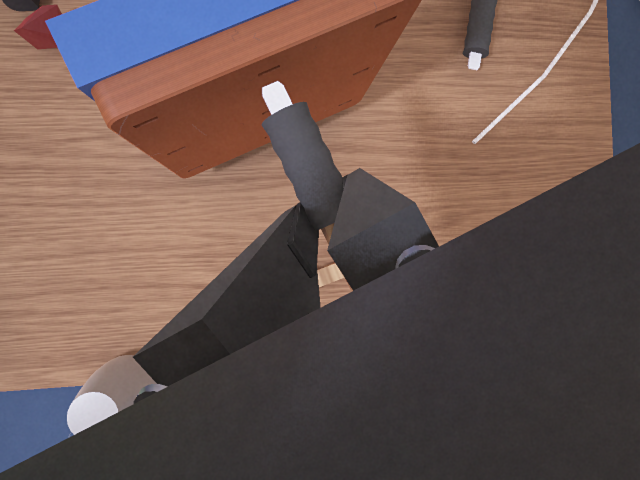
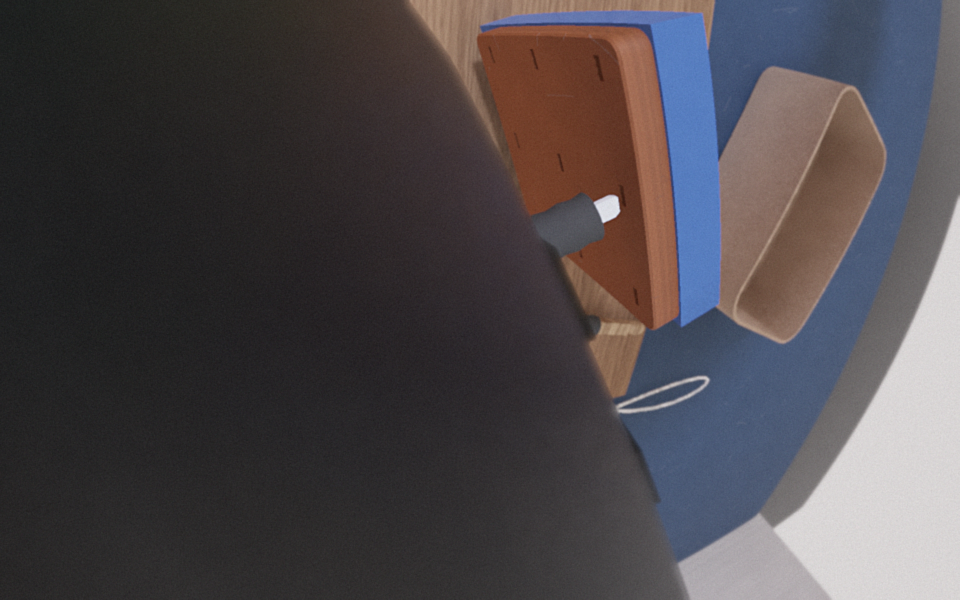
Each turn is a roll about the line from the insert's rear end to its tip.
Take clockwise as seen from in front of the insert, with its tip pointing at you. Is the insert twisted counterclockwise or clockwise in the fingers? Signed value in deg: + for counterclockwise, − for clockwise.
20.8
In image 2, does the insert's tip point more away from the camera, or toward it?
away
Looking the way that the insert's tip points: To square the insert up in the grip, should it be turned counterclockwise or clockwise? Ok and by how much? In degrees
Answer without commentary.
counterclockwise, 20.8°
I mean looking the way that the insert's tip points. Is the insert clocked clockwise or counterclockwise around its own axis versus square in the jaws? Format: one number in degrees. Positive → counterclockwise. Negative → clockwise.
-20.8
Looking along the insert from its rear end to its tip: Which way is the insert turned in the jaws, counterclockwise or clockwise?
clockwise
